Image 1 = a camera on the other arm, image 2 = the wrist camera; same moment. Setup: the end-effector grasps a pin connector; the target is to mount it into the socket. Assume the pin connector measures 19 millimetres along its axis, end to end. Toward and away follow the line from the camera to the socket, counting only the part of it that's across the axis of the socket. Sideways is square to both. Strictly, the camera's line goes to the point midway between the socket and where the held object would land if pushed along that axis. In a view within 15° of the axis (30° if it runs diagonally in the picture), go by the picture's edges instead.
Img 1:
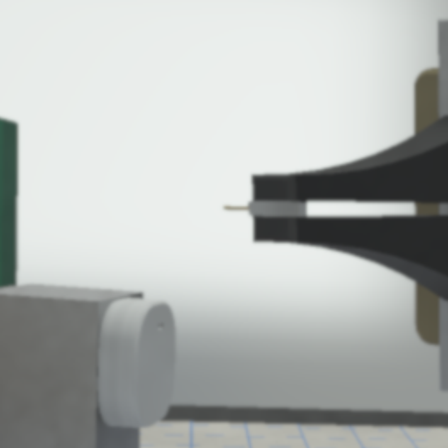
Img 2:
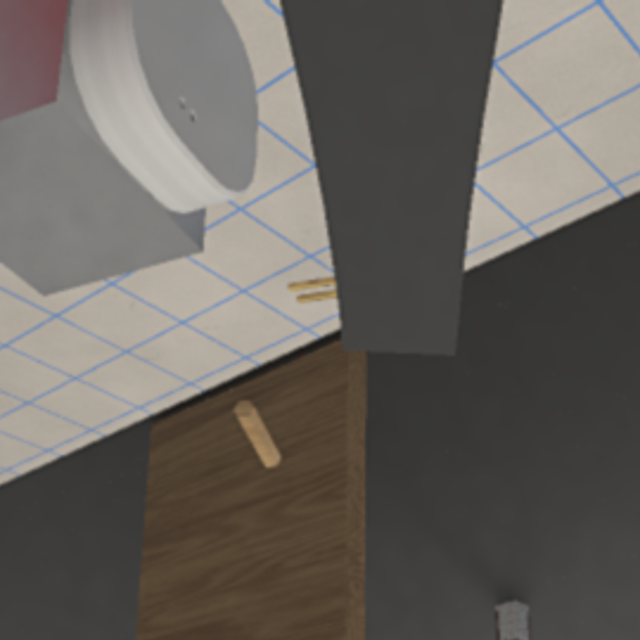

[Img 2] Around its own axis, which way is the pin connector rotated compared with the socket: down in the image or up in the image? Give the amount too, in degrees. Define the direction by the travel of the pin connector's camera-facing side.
Can't tell exactly from this view: somewhere between 30° up and 5° down. I'd look again from closer, or from another side.
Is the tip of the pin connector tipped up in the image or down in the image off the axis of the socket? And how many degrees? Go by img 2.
Up, 5°
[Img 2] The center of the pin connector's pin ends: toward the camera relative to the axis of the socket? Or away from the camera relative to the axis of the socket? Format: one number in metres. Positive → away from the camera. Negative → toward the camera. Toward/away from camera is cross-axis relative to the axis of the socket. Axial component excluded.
-0.0189
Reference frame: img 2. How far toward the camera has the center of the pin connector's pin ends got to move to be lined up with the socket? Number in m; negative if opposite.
-0.0189
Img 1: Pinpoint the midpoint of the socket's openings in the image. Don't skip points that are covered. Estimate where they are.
(161, 326)
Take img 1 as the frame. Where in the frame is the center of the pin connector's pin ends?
(225, 207)
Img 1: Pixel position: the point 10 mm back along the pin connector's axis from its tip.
(266, 208)
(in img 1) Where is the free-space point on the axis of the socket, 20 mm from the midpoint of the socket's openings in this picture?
(242, 332)
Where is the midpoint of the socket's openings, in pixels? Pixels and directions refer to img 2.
(187, 109)
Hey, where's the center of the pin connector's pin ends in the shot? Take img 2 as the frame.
(293, 293)
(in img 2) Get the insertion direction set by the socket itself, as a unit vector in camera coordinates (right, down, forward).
[-0.92, 0.14, 0.37]
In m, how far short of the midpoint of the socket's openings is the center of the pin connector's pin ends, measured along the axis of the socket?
0.0152 m
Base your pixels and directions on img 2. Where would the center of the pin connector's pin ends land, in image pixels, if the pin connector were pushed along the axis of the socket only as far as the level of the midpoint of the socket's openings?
(182, 321)
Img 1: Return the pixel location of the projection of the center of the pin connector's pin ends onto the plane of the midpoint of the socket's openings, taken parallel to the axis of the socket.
(162, 202)
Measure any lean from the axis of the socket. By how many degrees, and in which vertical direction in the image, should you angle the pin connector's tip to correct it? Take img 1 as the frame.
3° up
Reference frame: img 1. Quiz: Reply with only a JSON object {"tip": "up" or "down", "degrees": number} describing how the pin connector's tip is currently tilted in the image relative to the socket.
{"tip": "down", "degrees": 3}
